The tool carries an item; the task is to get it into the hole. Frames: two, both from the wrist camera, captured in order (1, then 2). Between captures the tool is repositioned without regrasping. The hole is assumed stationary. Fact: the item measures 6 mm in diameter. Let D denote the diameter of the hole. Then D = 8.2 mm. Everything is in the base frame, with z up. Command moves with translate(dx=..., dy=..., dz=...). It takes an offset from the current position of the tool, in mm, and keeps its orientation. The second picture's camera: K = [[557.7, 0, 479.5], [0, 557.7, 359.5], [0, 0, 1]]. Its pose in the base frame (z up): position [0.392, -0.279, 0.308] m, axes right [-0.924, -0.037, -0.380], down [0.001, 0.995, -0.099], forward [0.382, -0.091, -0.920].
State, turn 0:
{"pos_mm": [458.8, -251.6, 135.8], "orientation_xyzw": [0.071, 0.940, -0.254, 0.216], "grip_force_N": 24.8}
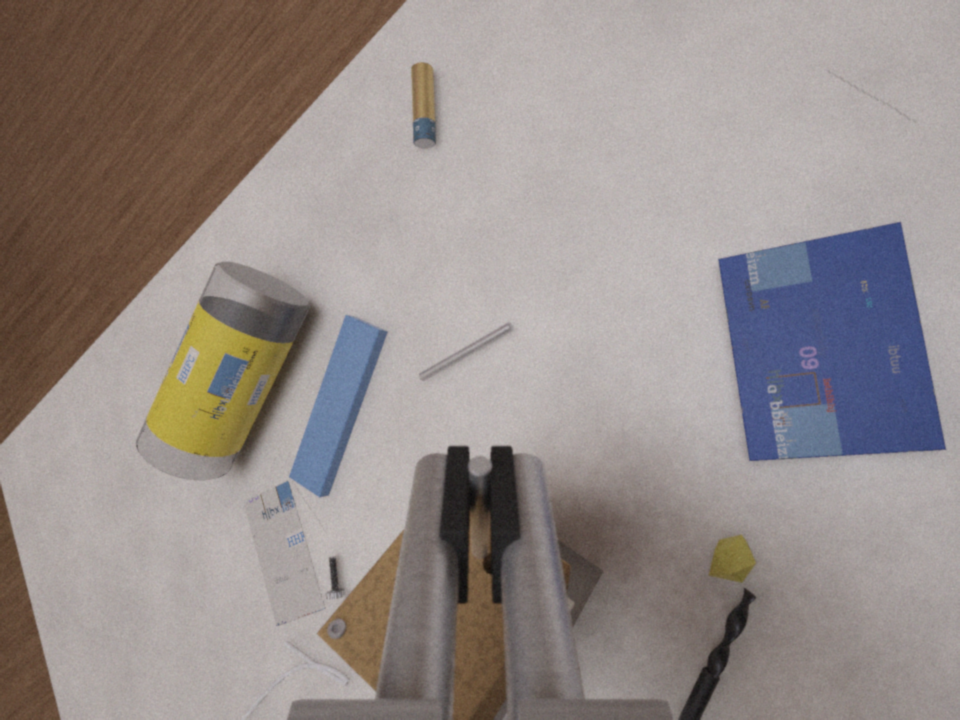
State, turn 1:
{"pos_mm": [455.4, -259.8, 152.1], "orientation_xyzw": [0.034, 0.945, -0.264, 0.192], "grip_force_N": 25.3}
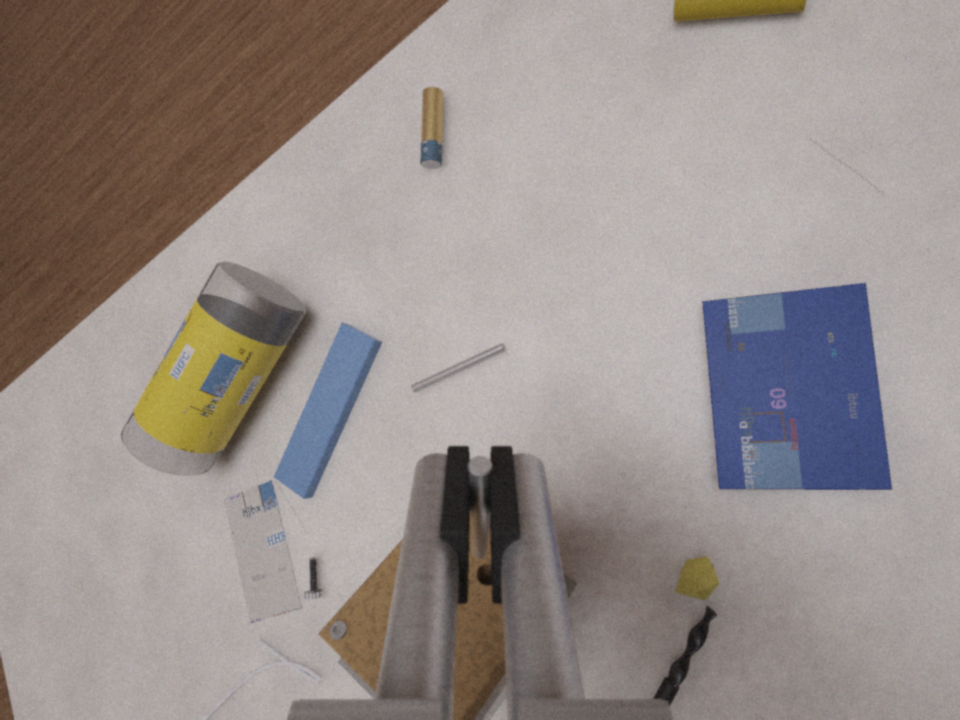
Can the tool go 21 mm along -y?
translate(dx=0.0, dy=-21.0, dz=0.0)
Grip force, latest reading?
25.3 N
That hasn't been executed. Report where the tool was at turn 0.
[458.8, -251.6, 135.8]
